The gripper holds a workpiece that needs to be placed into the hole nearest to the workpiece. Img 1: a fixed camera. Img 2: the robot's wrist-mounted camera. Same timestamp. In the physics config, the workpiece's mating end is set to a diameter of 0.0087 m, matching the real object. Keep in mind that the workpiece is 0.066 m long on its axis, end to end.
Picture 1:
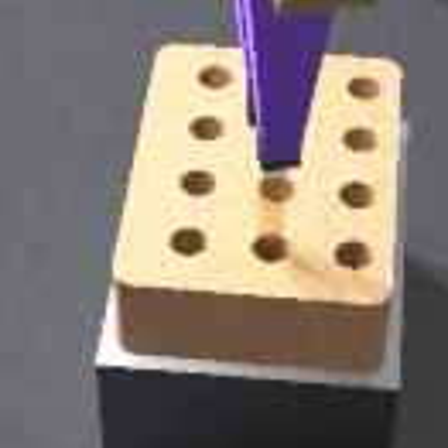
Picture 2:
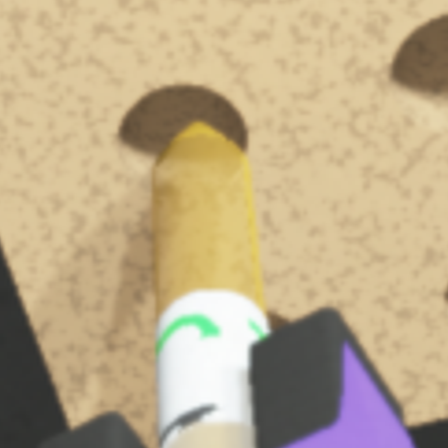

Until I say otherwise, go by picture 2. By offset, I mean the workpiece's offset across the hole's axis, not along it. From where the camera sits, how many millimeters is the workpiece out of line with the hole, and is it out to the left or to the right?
1.5 mm, to the right
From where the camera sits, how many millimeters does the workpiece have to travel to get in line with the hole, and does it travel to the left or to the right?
1.5 mm, to the left
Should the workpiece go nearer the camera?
No
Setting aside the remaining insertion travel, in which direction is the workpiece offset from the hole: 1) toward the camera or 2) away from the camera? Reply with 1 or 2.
1
